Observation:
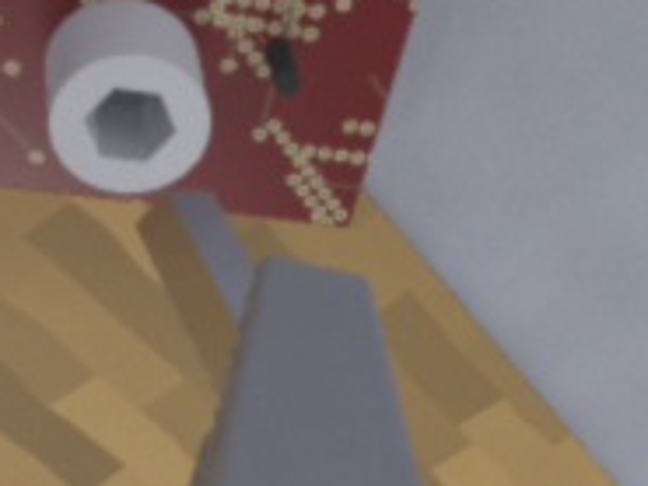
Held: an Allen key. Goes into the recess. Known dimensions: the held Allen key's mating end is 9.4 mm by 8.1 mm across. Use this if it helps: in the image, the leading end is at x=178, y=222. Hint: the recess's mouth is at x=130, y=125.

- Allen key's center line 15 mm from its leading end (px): x=225, y=311
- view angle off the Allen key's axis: 37°
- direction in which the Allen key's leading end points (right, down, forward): [-0.37, -0.62, 0.69]
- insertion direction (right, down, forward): [-0.19, -0.66, 0.73]
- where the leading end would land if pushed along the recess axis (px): x=163, y=131
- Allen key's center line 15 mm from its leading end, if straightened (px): x=194, y=317

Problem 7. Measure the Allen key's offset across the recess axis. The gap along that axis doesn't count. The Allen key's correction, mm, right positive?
-3 mm

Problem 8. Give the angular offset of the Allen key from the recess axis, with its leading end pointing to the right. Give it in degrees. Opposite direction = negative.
-11

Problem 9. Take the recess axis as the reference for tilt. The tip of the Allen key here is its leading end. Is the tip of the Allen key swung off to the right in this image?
No.

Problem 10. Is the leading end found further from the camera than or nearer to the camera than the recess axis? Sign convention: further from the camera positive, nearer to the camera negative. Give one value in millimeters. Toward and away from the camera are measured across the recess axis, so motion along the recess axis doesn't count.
1
